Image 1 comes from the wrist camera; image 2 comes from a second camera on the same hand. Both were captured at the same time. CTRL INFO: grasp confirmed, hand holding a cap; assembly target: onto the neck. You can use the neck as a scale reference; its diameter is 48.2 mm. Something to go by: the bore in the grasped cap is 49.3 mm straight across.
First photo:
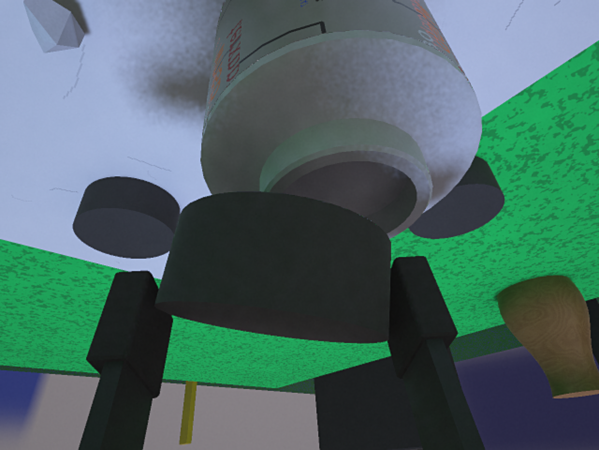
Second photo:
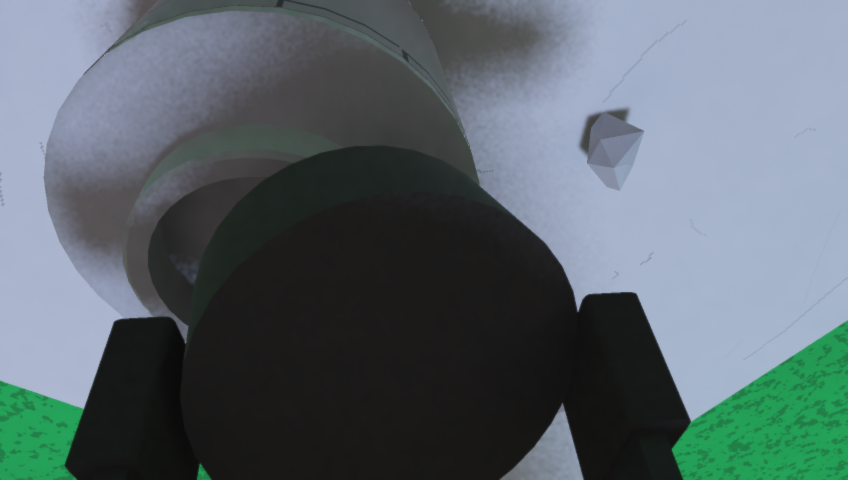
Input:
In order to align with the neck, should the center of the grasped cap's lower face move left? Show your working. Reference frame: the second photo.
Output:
Leading end at (366, 304), neck at (267, 273)
Gap along the axis ≈ 9.3 mm
Pushed straight on, it lands at (365, 269)
Its miss has a component of 97.8 px right
Scale that way ≈ 5.69 px/mm
Offset = 97.8 / 5.69 = 17.2 mm
So: Yes
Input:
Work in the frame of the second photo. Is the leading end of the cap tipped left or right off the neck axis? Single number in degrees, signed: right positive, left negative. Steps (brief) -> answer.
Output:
Leading end at (366, 304)
20 mm back along its center line: (394, 374)
If it were straight, that would be at (369, 400)
The difference has a component of 21.0 px right
At about 7.18 px/mm, that's 21.0 / 7.18 = 2.9 mm
Its tail end leans asin(2.9 / 20) = 8° that way, so its leading end points left
So: -8
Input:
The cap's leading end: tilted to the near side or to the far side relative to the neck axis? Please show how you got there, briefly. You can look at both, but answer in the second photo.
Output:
Leading end at (366, 304)
20 mm back along its center line: (394, 374)
If it were straight, that would be at (369, 400)
The difference has a component of 22.4 px to the near side
At about 4.85 px/mm, that's 22.4 / 4.85 = 4.6 mm
Its tail end leans asin(4.6 / 20) = 13° that way, so its leading end points to the far side
So: Far side
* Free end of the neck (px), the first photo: (345, 211)
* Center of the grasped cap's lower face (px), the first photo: (285, 240)
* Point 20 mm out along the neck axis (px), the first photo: (356, 275)
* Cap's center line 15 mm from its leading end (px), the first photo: (276, 297)
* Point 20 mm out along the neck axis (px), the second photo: (251, 358)
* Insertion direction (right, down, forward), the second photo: [-0.10, -0.59, 0.80]
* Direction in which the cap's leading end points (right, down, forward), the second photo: [-0.28, -0.39, 0.88]
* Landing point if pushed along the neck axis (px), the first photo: (284, 212)
